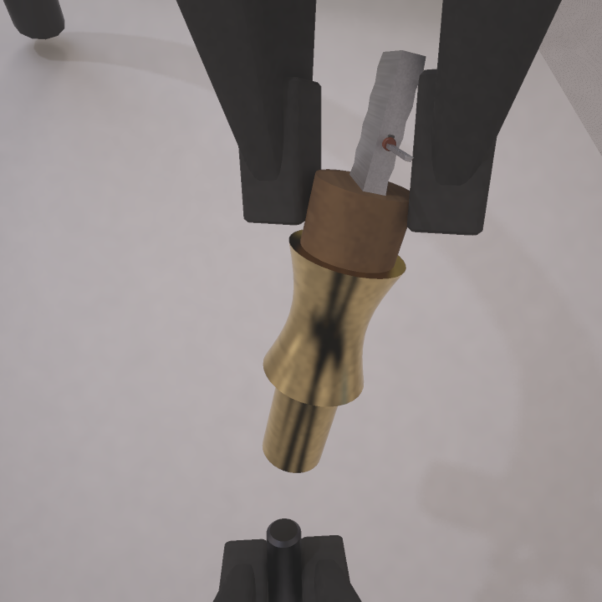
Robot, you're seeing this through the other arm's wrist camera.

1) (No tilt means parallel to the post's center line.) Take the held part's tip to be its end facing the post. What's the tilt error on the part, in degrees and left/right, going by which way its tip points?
12° left
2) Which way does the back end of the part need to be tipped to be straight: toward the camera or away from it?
The back end needs to be tipped away from the camera.
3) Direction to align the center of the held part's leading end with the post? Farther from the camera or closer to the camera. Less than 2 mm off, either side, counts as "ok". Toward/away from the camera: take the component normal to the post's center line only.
closer
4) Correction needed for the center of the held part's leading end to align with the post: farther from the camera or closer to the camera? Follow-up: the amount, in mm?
5.8 mm closer
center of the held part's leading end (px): (291, 449)
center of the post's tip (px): (283, 529)
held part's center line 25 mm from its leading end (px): (321, 342)
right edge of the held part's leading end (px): (320, 452)
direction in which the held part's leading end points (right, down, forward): [-0.21, 0.86, 0.46]
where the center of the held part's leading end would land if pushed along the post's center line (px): (292, 505)
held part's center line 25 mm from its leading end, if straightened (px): (289, 327)
